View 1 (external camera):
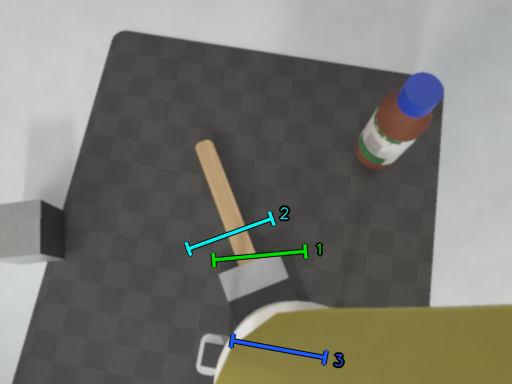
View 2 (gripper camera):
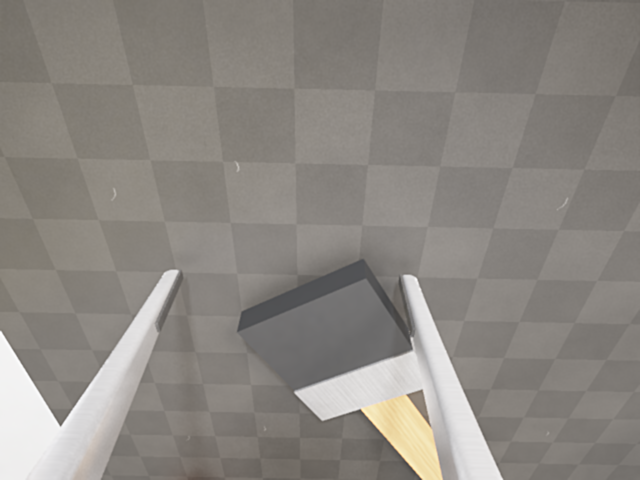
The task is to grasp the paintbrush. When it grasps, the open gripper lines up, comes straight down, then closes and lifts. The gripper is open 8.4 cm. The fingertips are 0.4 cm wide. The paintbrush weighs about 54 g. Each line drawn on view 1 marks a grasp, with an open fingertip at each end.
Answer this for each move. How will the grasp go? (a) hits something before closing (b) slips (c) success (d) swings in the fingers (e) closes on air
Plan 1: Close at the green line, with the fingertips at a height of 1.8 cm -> e
